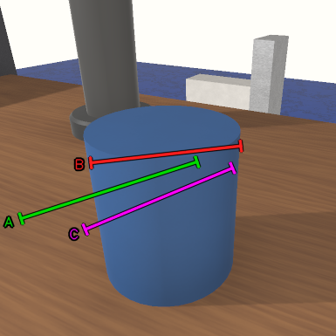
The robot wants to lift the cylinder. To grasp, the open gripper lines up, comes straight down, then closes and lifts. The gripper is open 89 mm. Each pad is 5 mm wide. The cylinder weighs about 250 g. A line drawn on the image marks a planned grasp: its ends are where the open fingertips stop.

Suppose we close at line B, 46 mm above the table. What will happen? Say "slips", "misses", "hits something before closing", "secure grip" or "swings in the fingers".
slips
